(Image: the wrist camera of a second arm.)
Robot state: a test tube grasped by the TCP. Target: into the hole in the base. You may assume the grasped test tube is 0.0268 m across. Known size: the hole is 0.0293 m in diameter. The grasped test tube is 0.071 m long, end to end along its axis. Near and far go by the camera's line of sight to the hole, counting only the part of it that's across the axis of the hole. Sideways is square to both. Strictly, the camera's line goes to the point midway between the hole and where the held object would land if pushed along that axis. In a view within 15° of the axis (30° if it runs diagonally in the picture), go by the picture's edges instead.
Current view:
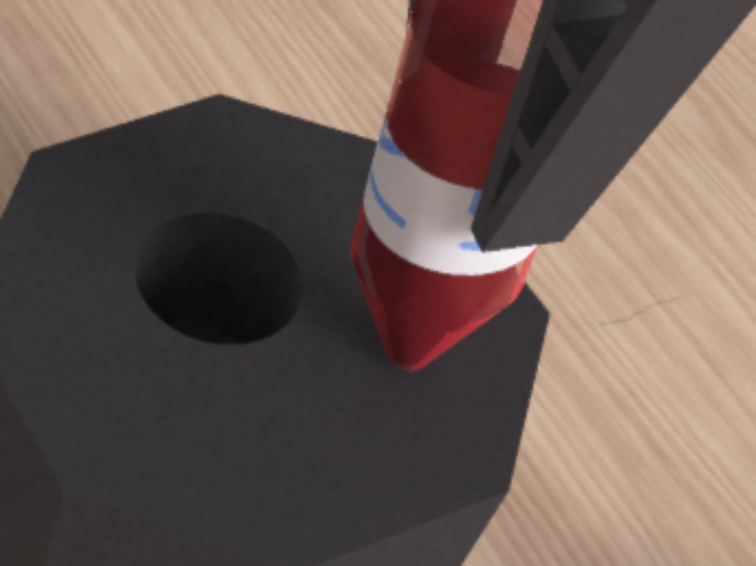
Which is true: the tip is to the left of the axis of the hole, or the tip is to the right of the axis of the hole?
right
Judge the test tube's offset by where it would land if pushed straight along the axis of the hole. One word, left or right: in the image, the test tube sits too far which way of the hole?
right
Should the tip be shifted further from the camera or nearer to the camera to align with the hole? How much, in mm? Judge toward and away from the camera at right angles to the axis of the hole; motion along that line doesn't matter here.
further, 3.3 mm
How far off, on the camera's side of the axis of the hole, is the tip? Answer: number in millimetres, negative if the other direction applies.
3.3
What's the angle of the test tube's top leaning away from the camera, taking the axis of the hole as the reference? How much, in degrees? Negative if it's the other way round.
1
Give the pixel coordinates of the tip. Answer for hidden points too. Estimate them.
(407, 355)
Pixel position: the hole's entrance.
(218, 277)
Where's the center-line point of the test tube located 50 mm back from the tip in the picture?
(476, 138)
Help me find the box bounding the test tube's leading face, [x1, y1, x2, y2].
[387, 339, 427, 370]
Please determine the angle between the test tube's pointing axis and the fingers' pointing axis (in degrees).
0°
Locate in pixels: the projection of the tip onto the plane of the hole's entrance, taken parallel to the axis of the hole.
(404, 360)
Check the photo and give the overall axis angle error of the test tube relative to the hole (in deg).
5°
